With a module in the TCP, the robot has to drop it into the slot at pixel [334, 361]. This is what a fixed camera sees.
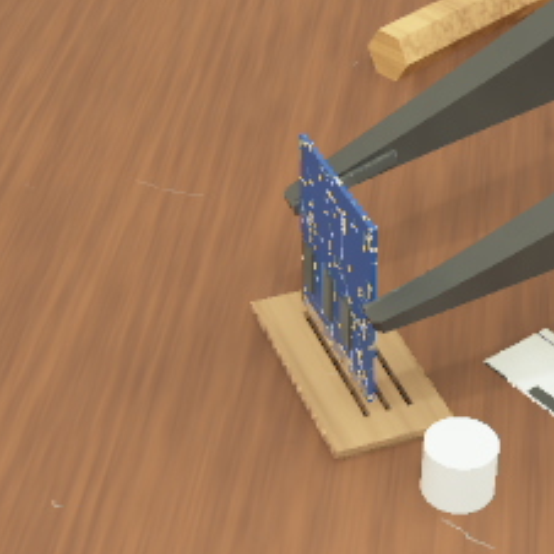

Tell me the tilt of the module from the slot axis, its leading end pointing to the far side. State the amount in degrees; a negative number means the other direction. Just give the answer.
-1
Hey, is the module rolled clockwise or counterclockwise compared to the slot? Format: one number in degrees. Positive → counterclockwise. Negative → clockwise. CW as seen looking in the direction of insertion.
1
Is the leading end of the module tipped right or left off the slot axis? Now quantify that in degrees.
0°
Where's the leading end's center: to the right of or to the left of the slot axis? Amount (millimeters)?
0.3 mm right
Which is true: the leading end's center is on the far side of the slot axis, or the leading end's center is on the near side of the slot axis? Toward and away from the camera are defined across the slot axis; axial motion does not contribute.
Near side
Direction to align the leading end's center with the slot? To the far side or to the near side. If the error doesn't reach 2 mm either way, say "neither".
Far side
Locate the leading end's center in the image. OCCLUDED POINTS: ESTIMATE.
(336, 349)
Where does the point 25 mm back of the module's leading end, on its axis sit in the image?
(336, 280)
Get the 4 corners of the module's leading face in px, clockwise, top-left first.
(302, 301), (307, 300), (372, 400), (367, 402)
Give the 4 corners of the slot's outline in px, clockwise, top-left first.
(302, 312), (307, 310), (370, 414), (364, 416)
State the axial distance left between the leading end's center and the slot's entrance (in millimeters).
9.1
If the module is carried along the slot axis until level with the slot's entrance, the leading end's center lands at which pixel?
(335, 372)
